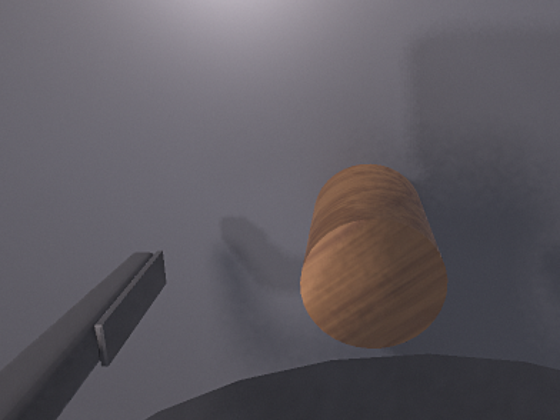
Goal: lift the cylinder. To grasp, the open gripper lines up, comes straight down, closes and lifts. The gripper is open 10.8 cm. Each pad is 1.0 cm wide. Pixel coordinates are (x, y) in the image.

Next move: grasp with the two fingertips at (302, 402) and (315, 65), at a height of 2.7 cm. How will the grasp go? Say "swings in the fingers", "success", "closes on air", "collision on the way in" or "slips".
slips
